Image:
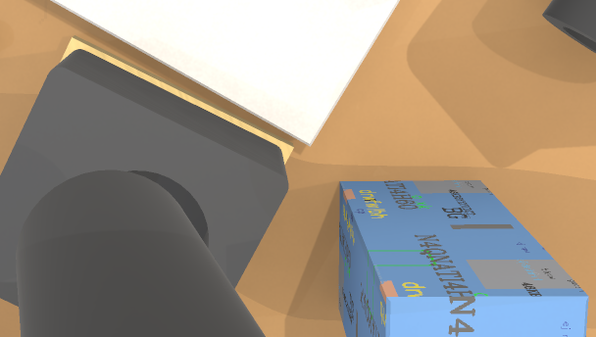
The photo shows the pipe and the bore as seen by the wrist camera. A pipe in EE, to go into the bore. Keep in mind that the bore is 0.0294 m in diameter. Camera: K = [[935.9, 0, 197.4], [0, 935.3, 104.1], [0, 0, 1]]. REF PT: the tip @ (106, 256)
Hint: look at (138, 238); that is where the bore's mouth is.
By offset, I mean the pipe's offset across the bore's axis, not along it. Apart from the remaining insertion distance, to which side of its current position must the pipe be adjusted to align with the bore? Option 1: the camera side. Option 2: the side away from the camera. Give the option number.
2
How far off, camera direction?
10.3 mm too close to the camera.
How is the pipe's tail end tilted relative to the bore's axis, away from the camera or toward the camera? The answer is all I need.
toward
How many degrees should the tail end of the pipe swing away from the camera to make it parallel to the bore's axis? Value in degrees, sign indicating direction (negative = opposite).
5
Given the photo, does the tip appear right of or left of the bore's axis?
left
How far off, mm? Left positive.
4.6 mm
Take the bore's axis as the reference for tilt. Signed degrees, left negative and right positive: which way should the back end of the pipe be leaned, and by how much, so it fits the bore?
-14°
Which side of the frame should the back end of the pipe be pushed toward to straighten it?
Left
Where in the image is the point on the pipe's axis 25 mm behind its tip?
(127, 318)
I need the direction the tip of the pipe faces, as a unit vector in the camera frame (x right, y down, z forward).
[-0.21, -0.19, 0.96]
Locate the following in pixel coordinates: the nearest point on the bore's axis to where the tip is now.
(114, 320)
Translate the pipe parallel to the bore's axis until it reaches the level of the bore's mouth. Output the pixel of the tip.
(131, 186)
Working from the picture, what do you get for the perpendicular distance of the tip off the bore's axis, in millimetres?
11.3 mm
